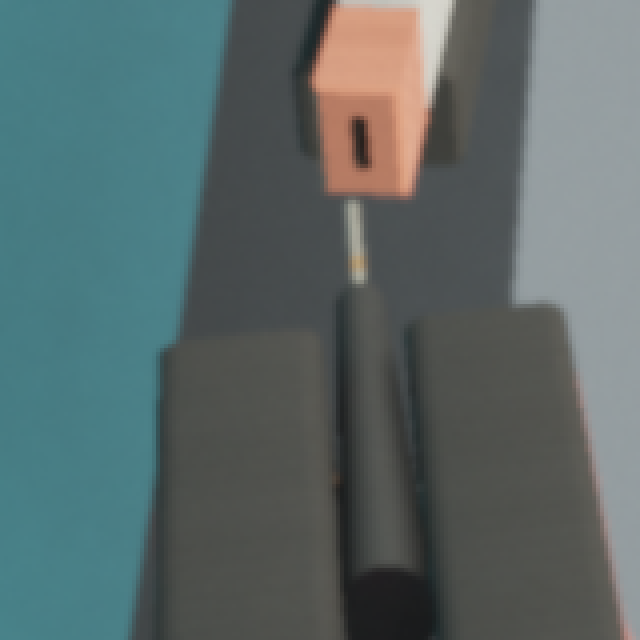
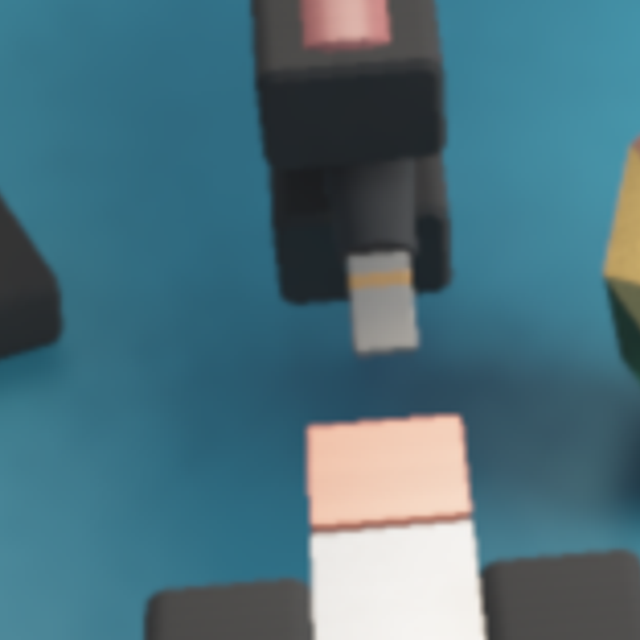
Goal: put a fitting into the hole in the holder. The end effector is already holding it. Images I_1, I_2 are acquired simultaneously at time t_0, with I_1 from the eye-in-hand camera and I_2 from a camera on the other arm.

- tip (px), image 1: [353, 225]
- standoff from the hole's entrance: 8 mm
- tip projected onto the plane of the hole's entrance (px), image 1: [375, 139]
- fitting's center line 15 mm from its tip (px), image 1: [370, 418]
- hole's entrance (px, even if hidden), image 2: [386, 453]
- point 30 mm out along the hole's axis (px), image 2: [365, 147]
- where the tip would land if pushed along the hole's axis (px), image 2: [392, 440]
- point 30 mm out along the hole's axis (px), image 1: [261, 528]
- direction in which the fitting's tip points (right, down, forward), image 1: [-0.14, -0.55, 0.82]
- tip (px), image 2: [385, 351]
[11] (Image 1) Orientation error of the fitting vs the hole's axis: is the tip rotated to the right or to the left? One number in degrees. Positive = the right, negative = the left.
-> -12
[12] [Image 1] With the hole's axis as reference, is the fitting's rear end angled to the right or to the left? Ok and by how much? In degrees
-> right, 12°
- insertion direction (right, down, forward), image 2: [0.10, 0.55, -0.83]
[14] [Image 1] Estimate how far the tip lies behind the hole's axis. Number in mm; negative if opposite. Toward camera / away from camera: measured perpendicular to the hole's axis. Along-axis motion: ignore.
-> -1
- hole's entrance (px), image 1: [360, 143]
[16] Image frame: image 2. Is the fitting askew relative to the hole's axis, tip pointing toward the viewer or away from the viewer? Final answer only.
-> away
